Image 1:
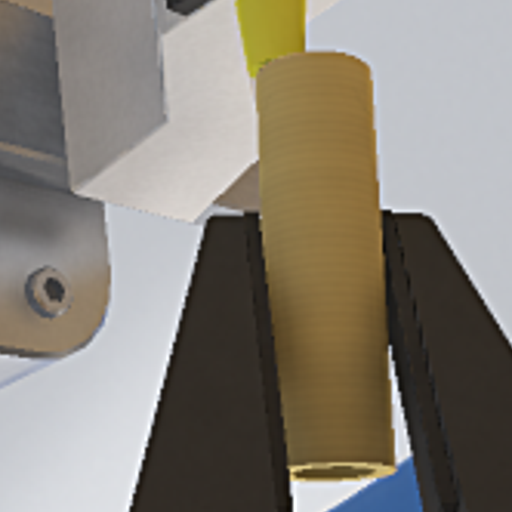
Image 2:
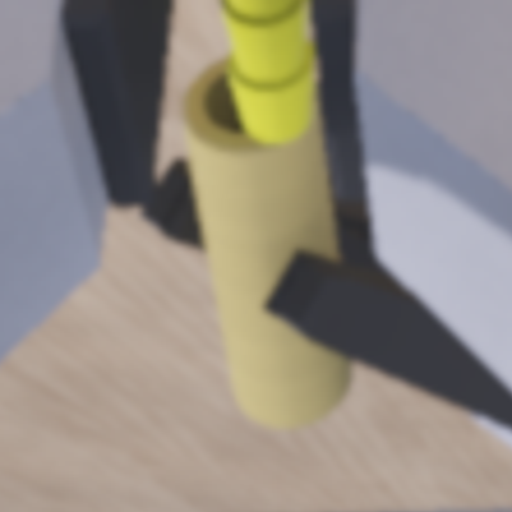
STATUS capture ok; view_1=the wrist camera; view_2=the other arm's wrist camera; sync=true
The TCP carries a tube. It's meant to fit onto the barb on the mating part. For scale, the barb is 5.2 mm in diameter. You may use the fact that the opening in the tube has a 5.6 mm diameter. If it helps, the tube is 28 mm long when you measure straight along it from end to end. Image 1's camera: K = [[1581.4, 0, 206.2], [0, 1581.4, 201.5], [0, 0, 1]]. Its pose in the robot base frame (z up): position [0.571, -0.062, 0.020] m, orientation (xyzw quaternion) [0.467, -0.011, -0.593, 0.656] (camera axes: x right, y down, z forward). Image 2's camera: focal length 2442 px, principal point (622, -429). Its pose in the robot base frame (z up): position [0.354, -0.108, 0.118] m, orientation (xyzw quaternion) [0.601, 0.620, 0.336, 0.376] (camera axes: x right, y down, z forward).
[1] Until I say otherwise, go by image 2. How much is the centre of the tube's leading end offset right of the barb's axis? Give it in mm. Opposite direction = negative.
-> -1.6
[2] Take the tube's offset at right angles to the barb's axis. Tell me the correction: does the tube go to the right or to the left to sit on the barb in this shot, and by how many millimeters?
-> To the right, 1.6 millimeters
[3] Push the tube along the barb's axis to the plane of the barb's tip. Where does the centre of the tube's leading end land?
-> (248, 95)
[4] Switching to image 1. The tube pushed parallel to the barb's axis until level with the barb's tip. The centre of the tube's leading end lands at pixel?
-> (313, 68)
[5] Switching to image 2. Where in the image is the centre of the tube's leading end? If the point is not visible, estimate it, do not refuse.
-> (248, 98)
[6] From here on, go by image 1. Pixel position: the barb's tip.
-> (276, 70)
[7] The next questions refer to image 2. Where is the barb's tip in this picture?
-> (277, 117)
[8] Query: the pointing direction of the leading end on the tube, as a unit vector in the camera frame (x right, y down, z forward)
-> [-0.02, -0.80, -0.60]
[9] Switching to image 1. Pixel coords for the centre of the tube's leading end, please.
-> (313, 72)
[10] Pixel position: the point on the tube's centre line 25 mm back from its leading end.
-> (330, 420)
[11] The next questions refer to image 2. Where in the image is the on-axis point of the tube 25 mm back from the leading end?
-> (288, 345)
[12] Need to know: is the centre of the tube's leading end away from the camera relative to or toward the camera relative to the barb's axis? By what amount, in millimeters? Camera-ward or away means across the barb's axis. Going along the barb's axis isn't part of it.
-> Away, 2.1 mm
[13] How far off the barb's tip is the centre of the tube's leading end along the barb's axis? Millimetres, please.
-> 0.3 mm
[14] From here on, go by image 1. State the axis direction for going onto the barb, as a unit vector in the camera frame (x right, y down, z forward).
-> [-0.06, -0.95, 0.31]
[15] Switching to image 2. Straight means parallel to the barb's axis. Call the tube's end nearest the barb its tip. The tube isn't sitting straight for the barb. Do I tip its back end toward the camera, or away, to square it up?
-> Away
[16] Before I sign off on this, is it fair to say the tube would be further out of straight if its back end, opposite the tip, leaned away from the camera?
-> No
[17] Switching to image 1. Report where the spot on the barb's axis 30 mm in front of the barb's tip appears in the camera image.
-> (310, 493)
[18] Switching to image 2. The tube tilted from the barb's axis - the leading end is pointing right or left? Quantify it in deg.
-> Left, 1°
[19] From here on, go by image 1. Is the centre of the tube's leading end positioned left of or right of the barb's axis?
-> Right
